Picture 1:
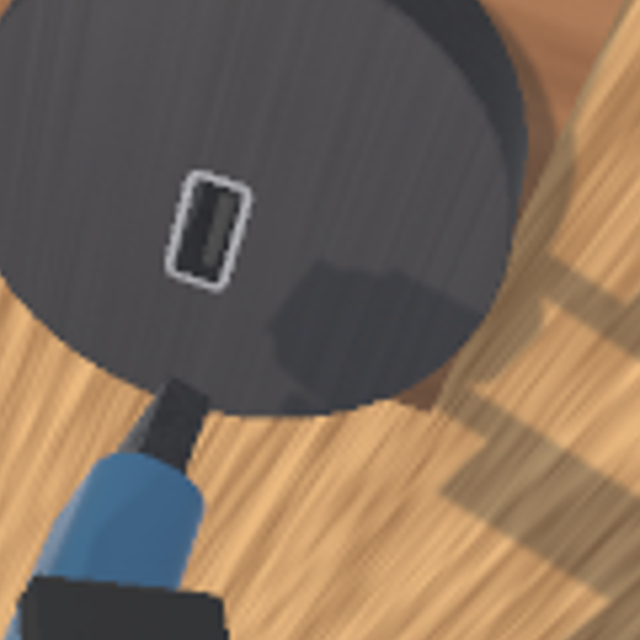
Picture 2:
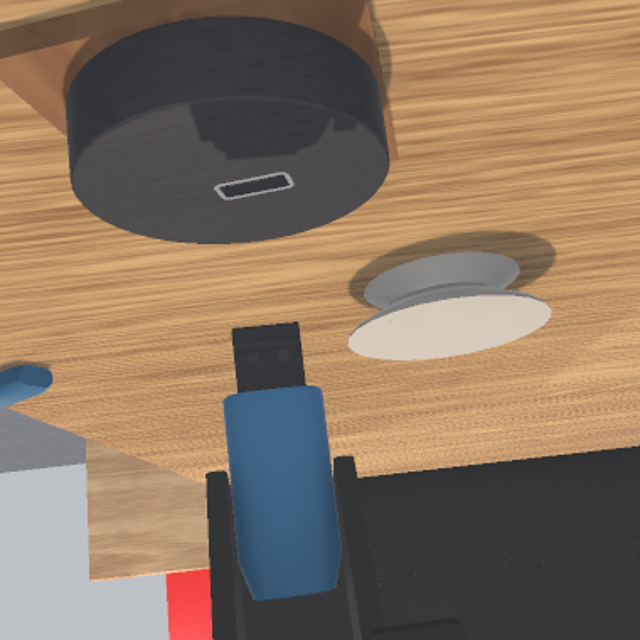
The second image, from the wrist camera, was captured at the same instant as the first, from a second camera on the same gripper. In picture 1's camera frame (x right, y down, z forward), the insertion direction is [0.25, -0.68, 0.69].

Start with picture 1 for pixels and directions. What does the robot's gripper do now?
Roll the gripped USB connector 14° counterclockwise, as seen from its tail end. Shift the gripped USB connector 3 mm left. Then guide it straight in.
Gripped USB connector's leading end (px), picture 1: (164, 423)
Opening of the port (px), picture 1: (207, 232)
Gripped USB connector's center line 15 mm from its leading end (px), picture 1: (118, 542)
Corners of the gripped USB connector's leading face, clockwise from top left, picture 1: (170, 372), (214, 397), (158, 470), (116, 447)
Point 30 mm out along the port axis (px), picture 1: (127, 425)
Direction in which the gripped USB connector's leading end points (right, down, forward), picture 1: [0.25, -0.68, 0.68]
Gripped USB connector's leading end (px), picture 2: (265, 327)
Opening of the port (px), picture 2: (254, 186)
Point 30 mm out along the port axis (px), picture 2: (271, 339)
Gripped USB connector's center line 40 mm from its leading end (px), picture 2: (290, 554)
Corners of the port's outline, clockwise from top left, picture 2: (217, 187), (283, 173), (290, 185), (227, 198)
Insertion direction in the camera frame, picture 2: [-0.12, -0.98, 0.15]
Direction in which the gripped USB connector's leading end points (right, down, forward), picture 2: [-0.12, -0.98, 0.15]
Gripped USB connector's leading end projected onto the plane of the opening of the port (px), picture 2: (248, 179)
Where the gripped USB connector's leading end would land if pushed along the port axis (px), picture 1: (235, 240)

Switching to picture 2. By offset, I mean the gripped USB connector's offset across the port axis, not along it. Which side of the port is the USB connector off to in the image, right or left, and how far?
Left, 1 mm

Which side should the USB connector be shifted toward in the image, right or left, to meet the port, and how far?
Right, 1 mm
